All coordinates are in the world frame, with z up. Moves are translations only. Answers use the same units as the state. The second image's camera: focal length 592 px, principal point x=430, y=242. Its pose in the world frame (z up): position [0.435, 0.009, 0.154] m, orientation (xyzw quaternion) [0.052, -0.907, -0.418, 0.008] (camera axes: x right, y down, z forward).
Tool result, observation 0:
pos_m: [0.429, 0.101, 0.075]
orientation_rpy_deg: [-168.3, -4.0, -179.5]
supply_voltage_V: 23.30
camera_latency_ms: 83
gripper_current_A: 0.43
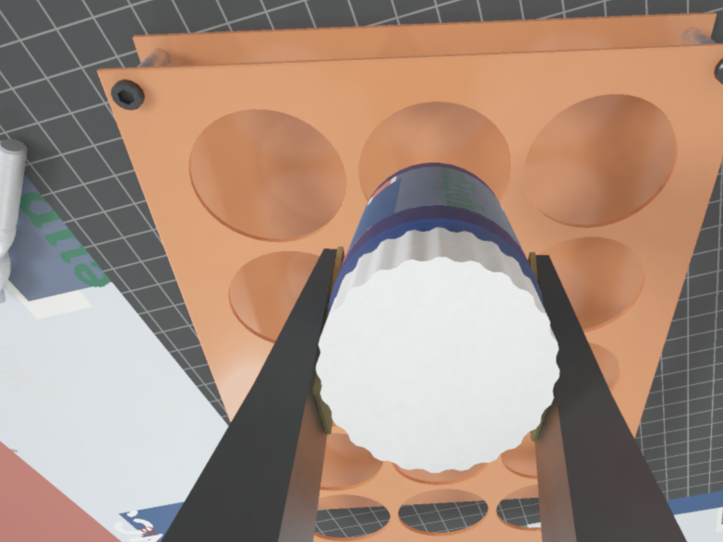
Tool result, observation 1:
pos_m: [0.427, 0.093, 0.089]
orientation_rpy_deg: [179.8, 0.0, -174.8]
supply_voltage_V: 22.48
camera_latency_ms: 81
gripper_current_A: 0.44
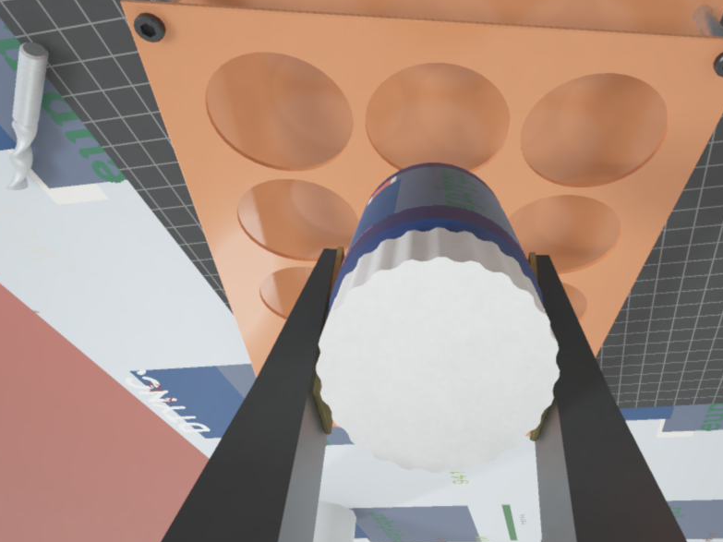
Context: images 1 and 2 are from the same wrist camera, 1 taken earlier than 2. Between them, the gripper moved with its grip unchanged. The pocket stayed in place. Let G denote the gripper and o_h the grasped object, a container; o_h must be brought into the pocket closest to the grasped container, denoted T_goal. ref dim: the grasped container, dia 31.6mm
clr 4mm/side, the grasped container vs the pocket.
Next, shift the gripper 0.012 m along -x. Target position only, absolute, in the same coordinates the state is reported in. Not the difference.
[0.415, 0.093, 0.089]
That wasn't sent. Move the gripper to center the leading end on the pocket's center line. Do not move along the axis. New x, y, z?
[0.426, 0.098, 0.089]
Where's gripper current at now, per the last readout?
0.44 A
